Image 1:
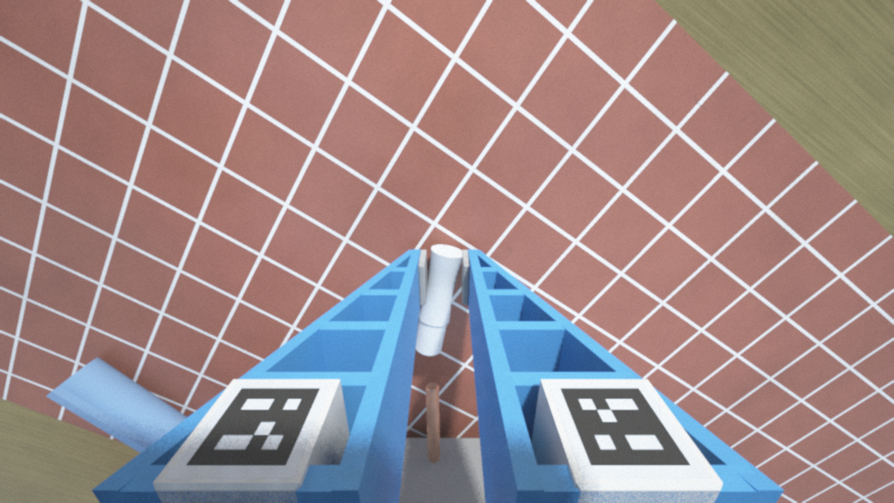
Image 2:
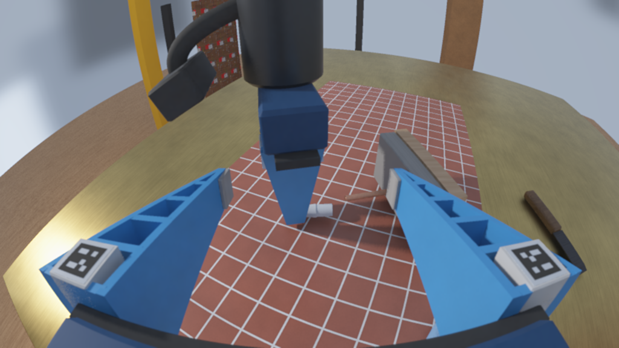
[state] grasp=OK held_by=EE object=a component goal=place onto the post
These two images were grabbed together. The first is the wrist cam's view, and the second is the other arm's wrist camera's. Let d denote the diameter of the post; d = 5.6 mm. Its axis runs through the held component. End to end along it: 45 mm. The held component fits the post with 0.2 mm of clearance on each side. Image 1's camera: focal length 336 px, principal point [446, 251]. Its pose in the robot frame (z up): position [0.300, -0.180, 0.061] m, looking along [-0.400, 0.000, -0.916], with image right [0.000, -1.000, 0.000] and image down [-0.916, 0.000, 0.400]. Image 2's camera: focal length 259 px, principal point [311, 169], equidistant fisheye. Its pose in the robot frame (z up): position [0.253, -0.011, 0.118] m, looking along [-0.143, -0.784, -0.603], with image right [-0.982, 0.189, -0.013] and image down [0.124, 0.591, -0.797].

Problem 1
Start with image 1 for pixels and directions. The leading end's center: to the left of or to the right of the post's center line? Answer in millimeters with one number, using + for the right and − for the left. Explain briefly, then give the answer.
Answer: Leading end at [427, 347], post at [432, 386]
Gap along the axis ≈ 11.8 mm
Pushed straight on, it lands at [428, 368]
Its miss has a component of 3.3 px to the left
Scale that way ≈ 2.33 px/mm
Offset = 3.3 / 2.33 = 1.4 mm
Answer: -1.4

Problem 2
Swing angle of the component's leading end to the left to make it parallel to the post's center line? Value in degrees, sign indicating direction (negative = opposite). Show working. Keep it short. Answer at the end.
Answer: Leading end at [427, 347]
30 mm back along its center line: [440, 285]
If it were straight, that would be at [426, 286]
The difference has a component of 14.6 px to the right
At about 2.53 px/mm, that's 14.6 / 2.53 = 5.8 mm
Its tail end leans asin(5.8 / 30) = 11° that way, so its leading end points to the left
Answer: -11

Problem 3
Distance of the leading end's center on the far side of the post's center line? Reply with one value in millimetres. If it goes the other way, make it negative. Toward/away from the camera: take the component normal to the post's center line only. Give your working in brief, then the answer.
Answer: Image 1: leading end at [427, 347], post at [432, 386]
Image 2: leading end at [332, 209], post at [344, 198]
Let g be the gap along the axis, d the offset away from image 1's camera, and s the offset to the right in image 1
s ≈ -1.4 mm
In image 1 it looks 15.4 mm out along the axis: 0.7 g + 0.71 d = 15.4
In image 2 it looks 12.8 mm out along the axis: 0.97 g + 0.17 d + 0.19 s = 12.8
Solving: g = 11.7 mm, d = 10.2 mm
Answer: 10.2

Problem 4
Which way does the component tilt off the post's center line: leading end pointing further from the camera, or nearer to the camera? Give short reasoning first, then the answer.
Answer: If it were straight, the component would be seen about 51° from end-on
It's seen about 54° from end-on
Its tail end leans 54 - 51 = 3° further from the camera, so its leading end points nearer to the camera
Answer: Nearer
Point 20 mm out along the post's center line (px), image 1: [431, 347]
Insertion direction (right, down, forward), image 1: [0.00, 0.92, 0.40]
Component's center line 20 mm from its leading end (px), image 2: [310, 210]
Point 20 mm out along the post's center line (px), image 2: [323, 201]
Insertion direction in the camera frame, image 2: [0.98, -0.12, 0.14]
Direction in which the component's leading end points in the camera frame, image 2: [1.00, -0.05, -0.04]
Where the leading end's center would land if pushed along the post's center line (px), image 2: [344, 207]
